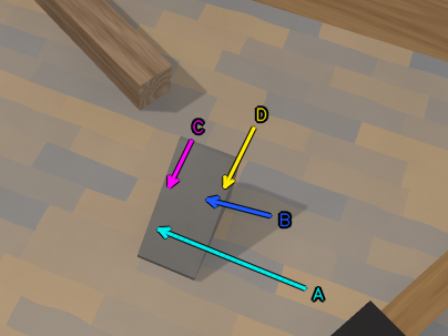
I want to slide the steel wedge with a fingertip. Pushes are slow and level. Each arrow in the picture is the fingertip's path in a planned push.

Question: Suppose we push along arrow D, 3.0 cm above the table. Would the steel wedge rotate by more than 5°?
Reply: Yes.
